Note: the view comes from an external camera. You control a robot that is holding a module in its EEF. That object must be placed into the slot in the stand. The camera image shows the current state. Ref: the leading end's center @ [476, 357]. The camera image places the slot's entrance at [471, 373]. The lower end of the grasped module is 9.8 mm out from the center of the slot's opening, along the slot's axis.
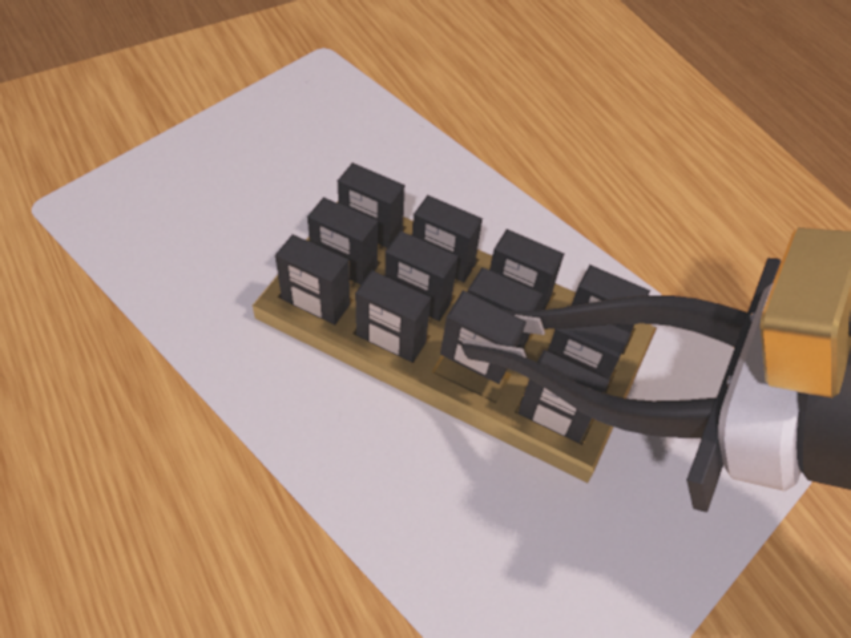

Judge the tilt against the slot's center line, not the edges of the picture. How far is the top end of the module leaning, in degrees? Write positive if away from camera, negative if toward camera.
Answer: -6°
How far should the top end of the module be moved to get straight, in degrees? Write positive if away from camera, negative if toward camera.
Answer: +6°
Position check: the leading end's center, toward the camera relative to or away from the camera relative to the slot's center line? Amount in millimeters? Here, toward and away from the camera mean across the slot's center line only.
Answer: away, 3.9 mm
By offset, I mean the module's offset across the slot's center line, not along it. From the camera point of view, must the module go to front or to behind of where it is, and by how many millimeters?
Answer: To front, 3.9 mm
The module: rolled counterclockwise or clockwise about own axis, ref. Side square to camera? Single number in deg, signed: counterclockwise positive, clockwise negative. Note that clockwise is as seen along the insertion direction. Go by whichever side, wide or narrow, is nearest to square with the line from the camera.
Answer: -13
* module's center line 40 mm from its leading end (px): [485, 322]
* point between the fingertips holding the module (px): [474, 332]
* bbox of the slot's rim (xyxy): [431, 344, 511, 403]
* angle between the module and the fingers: 61°
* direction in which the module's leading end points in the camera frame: [-0.06, 0.47, 0.88]
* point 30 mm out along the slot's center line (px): [477, 343]
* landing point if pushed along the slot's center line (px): [474, 367]
